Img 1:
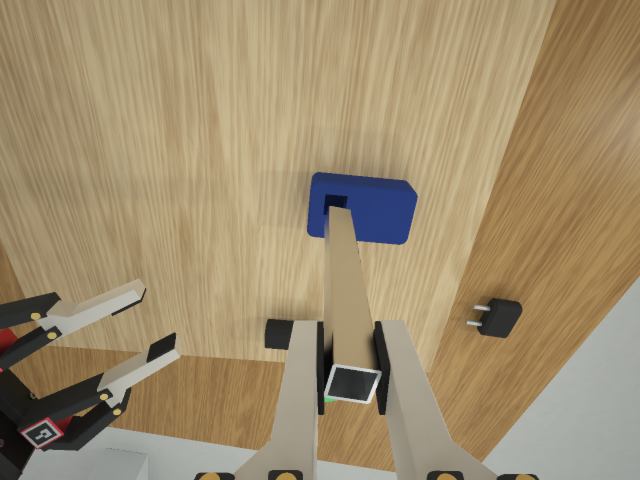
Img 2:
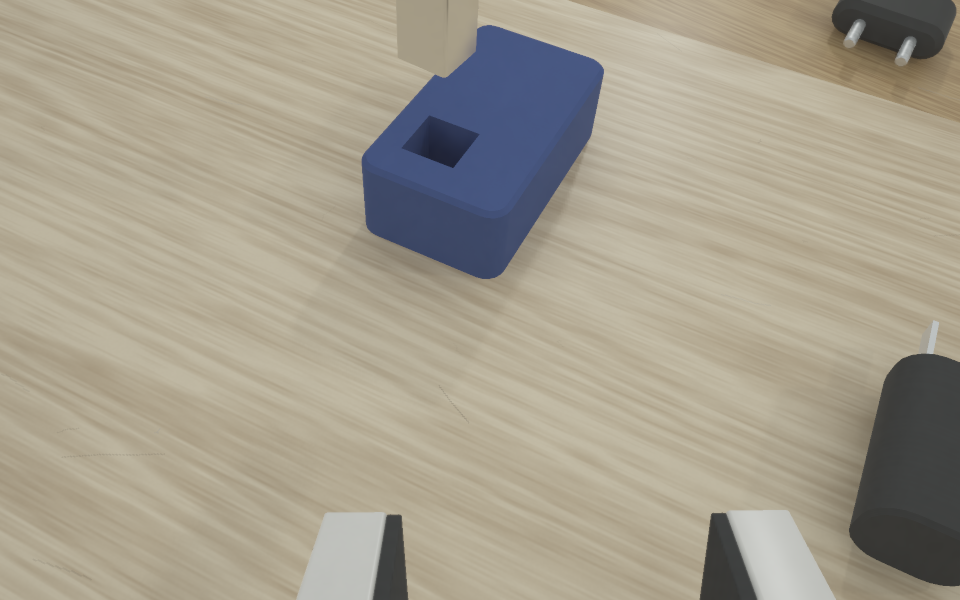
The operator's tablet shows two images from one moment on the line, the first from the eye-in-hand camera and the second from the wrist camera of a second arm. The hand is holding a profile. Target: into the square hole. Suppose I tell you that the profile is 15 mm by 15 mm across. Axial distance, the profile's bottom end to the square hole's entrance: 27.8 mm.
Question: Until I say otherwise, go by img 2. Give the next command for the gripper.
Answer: Turn the profile 6° anticlockwise, as seen from its rear end. Move the profile 1.5 mm to the right and 1.4 mm nearer to the camera. Then slide it straight in.

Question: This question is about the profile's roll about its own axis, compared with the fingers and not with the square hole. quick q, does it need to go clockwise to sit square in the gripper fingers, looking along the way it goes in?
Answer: no

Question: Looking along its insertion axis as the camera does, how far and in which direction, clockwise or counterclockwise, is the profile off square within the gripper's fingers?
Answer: It's 12° clockwise off square in the fingers.

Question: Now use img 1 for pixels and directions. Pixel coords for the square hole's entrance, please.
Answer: (335, 205)

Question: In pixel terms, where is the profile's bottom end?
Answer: (337, 218)

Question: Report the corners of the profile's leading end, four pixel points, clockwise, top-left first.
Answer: (328, 205), (351, 209), (346, 230), (324, 226)

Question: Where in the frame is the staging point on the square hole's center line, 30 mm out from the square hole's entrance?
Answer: (336, 222)

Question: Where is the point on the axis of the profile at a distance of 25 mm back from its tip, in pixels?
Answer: (339, 234)

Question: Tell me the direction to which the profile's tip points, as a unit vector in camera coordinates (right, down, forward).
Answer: [0.01, -0.45, 0.89]

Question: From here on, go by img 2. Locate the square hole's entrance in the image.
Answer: (440, 141)

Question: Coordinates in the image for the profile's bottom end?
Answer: (437, 53)

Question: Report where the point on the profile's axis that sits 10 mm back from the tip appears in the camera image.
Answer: (437, 18)

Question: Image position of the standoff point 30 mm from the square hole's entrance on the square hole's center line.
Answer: (443, 49)

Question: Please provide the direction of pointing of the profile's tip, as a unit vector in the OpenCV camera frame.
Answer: [-0.05, 0.63, 0.78]

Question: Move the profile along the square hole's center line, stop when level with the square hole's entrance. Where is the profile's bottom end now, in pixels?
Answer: (435, 137)

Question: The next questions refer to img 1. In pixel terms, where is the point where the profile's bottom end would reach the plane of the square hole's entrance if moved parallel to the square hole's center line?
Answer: (336, 203)
